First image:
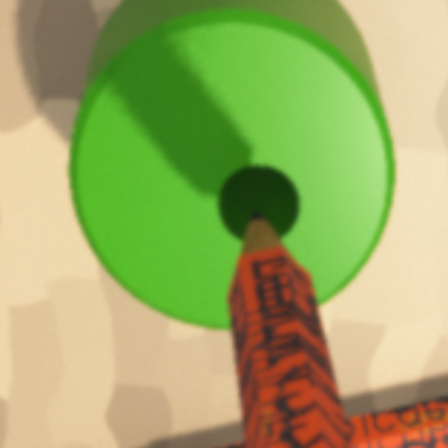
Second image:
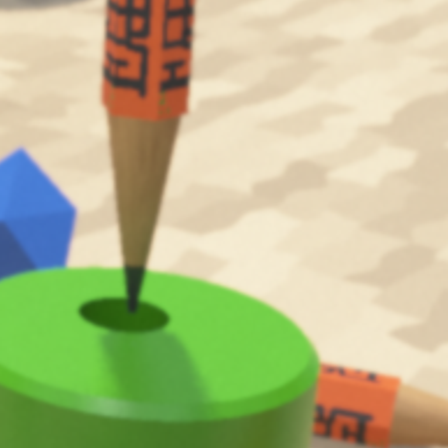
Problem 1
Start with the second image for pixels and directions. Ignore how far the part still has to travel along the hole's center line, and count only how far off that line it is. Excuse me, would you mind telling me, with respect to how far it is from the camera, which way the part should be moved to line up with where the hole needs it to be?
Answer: Nearer the camera

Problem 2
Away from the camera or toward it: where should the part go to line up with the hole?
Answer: Toward it

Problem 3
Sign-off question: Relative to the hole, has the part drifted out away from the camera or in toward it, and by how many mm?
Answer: Out away from the camera, 0.9 mm

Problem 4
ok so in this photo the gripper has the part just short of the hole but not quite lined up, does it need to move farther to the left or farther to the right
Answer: farther to the left

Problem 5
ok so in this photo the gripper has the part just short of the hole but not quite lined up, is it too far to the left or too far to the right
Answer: too far to the right

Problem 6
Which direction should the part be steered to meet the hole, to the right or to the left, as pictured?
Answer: It should be steered to the left.

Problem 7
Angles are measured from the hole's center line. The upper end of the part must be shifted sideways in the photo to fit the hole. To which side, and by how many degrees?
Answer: Right, 3°

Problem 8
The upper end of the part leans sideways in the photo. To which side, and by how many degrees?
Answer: Left, 3°
